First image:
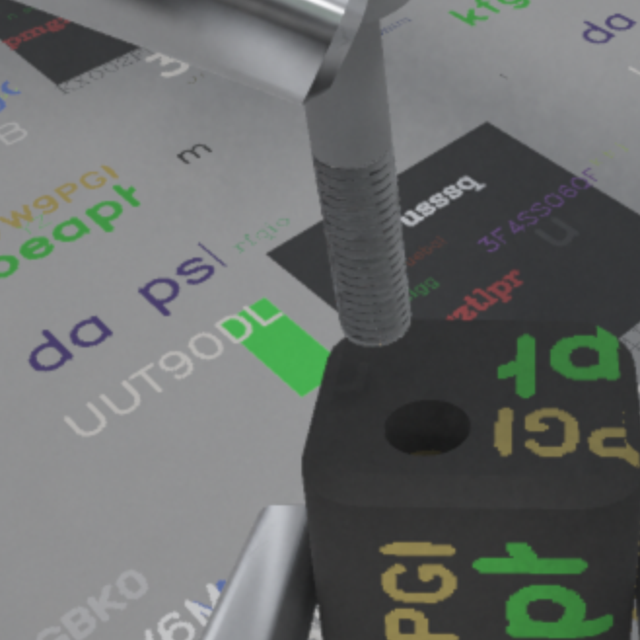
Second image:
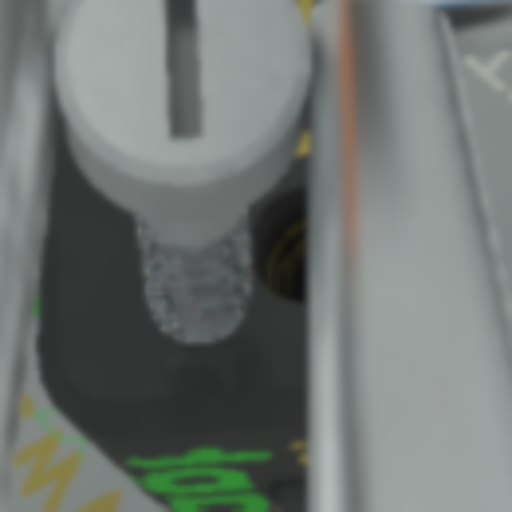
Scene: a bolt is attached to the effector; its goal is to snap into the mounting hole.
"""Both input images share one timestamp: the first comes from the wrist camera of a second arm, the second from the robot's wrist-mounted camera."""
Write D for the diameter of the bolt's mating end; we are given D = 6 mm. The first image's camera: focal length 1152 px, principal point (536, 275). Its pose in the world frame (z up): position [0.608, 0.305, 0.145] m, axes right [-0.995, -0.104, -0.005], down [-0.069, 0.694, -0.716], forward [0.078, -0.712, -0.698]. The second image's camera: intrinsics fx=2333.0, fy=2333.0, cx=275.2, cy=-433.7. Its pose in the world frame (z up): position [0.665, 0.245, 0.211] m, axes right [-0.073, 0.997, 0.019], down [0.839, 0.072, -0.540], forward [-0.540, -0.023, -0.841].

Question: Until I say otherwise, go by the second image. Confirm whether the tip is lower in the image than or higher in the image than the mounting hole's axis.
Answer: Lower
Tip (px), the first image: (376, 322)
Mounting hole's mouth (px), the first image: (427, 427)
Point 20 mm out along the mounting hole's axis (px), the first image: (418, 214)
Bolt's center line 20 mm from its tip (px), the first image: (349, 126)
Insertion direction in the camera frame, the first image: [-0.02, 0.85, 0.53]
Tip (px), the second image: (198, 293)
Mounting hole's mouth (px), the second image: (307, 243)
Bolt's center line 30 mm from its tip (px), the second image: (186, 110)
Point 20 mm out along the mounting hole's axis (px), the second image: (241, 129)
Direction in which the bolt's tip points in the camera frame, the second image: [-0.01, 0.55, 0.84]
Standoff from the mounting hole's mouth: 0.7 cm
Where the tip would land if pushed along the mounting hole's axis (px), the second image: (222, 325)
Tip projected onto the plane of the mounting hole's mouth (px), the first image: (380, 386)
